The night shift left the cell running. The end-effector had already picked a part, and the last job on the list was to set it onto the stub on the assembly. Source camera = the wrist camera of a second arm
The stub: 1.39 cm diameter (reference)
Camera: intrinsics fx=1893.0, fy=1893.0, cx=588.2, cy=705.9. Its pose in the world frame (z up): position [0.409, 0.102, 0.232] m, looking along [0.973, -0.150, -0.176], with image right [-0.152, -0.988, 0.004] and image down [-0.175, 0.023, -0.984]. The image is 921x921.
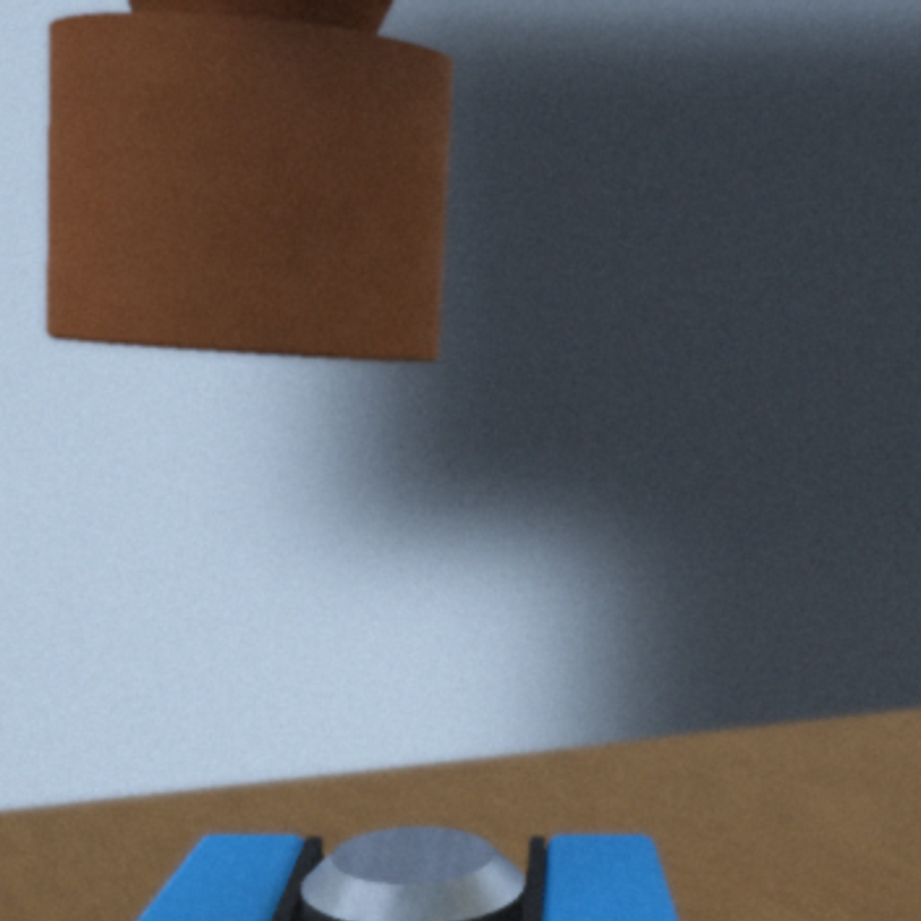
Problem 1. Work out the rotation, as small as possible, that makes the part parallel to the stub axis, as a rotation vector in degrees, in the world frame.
[-4, -5, 0]
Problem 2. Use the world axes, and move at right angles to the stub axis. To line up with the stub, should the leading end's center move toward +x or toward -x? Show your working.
Move to the right ≈ 8.8 mm, along [-0.01, -1.00, 0.02]
Move further from the camera ≈ -4.1 mm, along [0.99, -0.01, 0.11]
x: 8.8 × -0.01 + -4.1 × 0.99 = -4.1 mm
So: -x
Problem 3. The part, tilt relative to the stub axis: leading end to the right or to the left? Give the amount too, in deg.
Left, 4°
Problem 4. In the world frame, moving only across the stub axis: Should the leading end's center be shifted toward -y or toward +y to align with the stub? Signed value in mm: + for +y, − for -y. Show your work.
Move to the right ≈ 8.8 mm, along [-0.01, -1.00, 0.02]
Move further from the camera ≈ -4.1 mm, along [0.99, -0.01, 0.11]
y: 8.8 × -1.0 + -4.1 × -0.01 = -8.8 mm
So: -8.8
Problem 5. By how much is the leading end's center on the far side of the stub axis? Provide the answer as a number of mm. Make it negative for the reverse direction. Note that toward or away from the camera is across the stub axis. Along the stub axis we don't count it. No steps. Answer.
4.1
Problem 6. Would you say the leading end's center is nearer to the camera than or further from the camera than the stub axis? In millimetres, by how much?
Further, 4.1 mm
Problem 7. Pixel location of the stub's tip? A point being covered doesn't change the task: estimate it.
[412, 854]
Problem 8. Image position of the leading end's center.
[245, 350]
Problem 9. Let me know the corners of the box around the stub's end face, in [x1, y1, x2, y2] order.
[331, 826, 493, 884]
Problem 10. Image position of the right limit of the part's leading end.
[438, 362]
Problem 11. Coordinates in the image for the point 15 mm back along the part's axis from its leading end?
[253, 84]
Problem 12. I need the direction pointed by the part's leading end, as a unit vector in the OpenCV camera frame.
[-0.07, 0.98, 0.19]
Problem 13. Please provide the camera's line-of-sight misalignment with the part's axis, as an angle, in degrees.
89°
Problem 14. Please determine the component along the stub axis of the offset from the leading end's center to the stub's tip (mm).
30.5 mm
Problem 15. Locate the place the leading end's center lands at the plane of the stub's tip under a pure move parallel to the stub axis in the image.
[270, 838]
